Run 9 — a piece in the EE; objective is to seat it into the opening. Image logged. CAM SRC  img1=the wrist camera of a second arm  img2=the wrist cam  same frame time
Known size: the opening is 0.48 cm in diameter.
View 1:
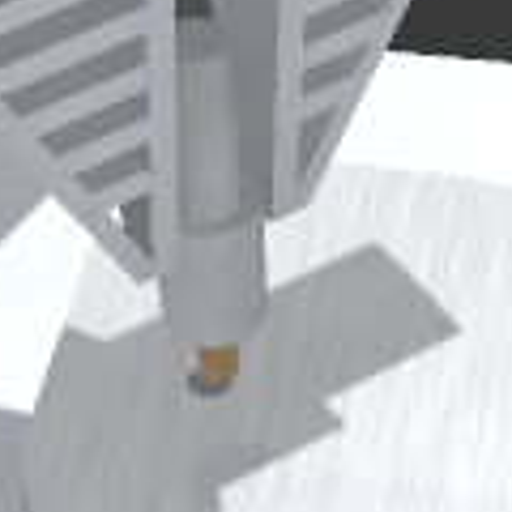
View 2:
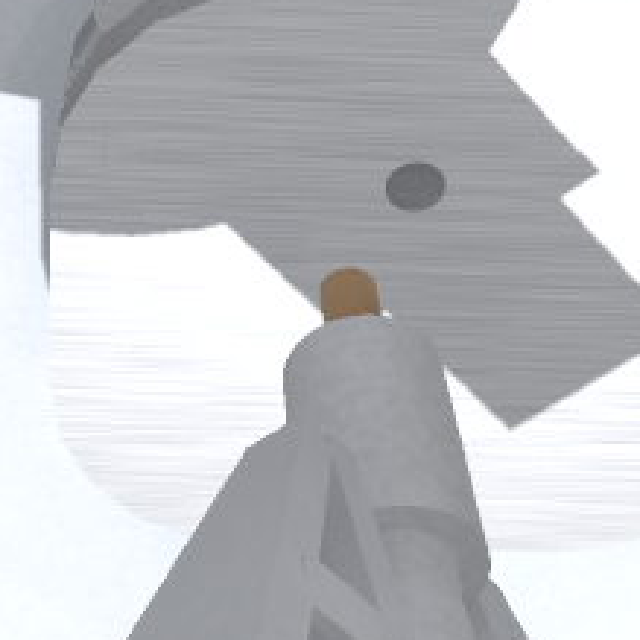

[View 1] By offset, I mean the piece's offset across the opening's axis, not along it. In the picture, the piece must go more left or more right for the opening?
More left
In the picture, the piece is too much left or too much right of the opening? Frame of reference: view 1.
Too much right
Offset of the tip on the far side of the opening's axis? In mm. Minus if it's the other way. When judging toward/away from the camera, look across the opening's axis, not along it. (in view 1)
-6.6
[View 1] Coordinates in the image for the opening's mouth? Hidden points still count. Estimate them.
(209, 381)
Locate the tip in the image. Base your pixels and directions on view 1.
(219, 368)
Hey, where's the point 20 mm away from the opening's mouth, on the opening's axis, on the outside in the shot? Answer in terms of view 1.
(198, 245)
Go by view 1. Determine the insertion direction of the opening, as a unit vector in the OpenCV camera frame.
[0.02, 0.72, 0.69]
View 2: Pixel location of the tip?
(347, 288)
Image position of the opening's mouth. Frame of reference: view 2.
(415, 187)
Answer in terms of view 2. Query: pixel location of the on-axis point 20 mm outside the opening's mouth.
(466, 375)
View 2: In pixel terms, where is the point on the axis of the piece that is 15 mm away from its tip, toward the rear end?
(375, 451)
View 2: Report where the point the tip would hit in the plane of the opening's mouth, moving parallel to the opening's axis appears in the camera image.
(335, 213)
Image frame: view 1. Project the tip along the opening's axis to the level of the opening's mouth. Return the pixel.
(224, 425)
